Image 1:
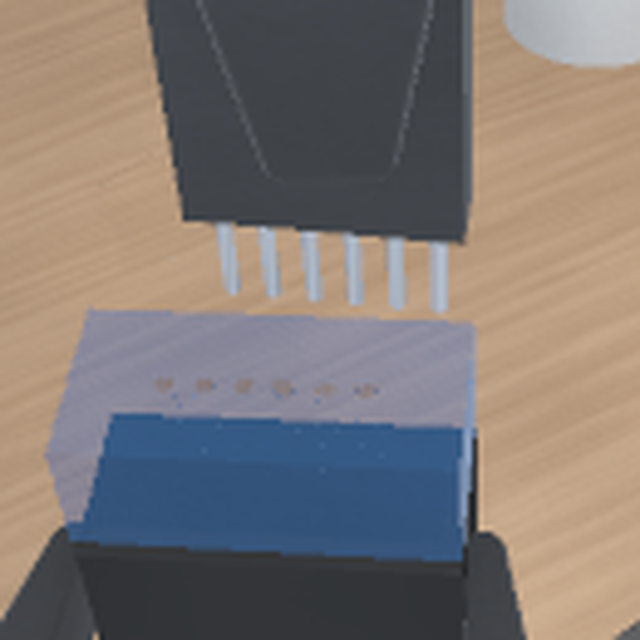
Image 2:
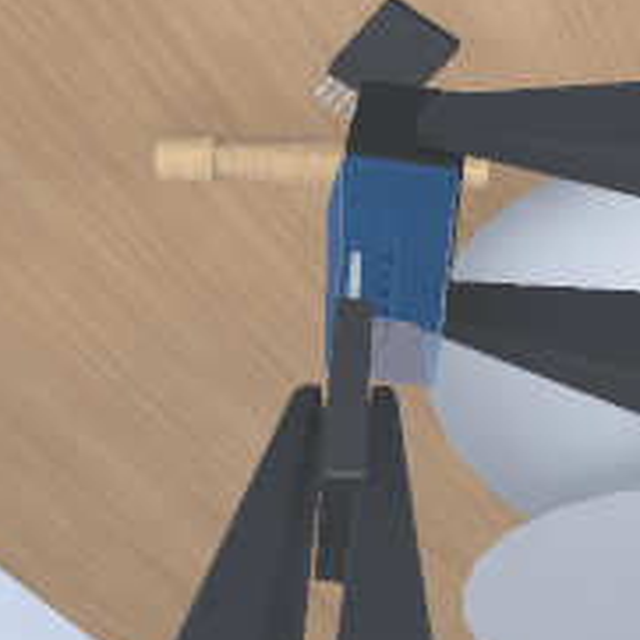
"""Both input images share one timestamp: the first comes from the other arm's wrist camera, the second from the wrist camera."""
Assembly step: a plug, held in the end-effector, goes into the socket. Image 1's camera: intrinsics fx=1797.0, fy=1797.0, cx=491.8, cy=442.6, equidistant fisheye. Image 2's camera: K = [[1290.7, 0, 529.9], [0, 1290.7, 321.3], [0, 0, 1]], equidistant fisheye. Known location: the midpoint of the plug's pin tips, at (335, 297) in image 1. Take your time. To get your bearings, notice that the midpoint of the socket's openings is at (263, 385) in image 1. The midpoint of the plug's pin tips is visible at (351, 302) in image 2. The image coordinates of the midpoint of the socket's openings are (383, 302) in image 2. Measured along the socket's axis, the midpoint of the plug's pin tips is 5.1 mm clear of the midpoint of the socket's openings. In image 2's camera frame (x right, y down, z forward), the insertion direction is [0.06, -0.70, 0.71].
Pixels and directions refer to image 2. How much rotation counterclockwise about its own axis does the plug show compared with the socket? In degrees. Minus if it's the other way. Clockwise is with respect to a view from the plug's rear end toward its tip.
-3
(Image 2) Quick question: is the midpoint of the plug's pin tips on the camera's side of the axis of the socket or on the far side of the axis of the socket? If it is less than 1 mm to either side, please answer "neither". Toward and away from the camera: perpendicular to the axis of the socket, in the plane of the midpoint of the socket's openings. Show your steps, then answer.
Image 2: tip at (351, 302), socket at (383, 302)
Image 1: tip at (335, 297), socket at (263, 385)
Let g be the gap along the axis, d the offset away from image 2's camera, and s the offset to the right in image 2
s ≈ -3.3 mm
In image 2 it looks 0.6 mm out along the axis: 0.71 g + 0.71 d + 0.01 s = 0.6
In image 1 it looks 5.0 mm across the axis (right is positive): -0.93 d - 0.36 s = 5.0
Solving: g = 5.0 mm, d = -4.1 mm
Answer: Camera's side
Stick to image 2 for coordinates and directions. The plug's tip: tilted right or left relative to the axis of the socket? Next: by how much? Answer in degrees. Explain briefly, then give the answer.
Tip at (351, 302)
20 mm back along its center line: (342, 453)
If it were straight, that would be at (317, 453)
The difference has a component of 24.3 px right
At about 10.91 px/mm, that's 24.3 / 10.91 = 2.2 mm
Its rear end leans asin(2.2 / 20) = 6° that way, so its tip points left
Answer: Left, 6°
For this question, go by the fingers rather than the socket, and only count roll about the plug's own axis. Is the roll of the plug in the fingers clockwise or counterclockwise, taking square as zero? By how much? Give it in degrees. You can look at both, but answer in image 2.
Clockwise, 10°
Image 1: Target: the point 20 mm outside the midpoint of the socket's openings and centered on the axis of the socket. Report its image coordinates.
(229, 131)
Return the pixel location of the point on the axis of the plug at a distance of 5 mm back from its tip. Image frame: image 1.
(330, 242)
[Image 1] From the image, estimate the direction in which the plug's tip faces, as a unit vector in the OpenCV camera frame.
[-0.01, 0.57, 0.82]
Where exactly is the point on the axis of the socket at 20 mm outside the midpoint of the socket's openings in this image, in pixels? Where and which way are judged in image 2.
(355, 446)
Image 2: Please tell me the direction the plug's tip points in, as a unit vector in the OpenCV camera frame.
[-0.06, -0.70, 0.71]
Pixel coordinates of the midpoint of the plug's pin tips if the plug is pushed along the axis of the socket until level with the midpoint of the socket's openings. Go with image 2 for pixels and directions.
(358, 268)
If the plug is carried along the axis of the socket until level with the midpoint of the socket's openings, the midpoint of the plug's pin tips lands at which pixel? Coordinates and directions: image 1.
(340, 356)
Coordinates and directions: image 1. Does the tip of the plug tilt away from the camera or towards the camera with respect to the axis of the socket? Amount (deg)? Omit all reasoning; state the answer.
Away, 7°
